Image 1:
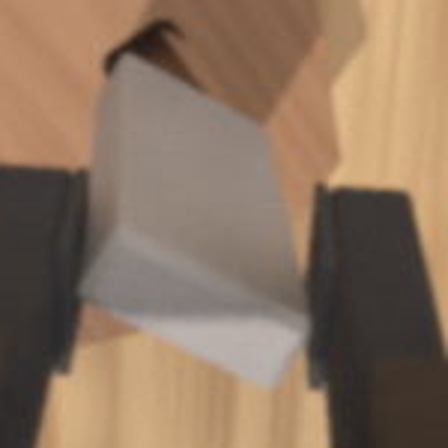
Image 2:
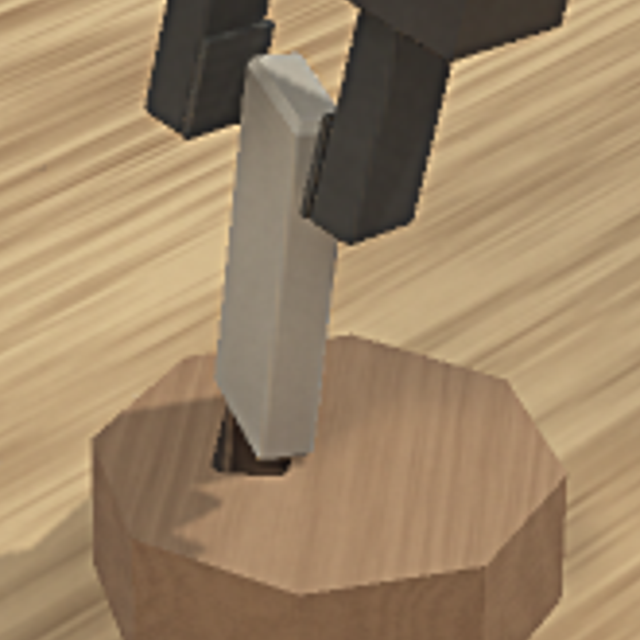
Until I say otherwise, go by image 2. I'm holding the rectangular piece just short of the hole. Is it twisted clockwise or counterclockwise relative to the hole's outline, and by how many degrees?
Counterclockwise, 26 degrees.
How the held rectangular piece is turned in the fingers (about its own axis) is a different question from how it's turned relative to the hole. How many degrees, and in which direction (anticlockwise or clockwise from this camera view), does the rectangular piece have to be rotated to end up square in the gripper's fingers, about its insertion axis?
27°, anticlockwise
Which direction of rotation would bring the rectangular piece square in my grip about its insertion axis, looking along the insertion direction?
Counterclockwise
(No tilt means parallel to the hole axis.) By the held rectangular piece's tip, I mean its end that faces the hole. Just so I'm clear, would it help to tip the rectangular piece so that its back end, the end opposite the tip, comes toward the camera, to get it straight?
No
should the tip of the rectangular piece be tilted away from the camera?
no
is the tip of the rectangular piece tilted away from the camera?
yes
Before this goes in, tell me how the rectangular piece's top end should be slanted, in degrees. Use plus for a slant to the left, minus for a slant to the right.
+5°
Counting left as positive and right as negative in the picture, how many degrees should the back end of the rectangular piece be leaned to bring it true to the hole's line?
5°
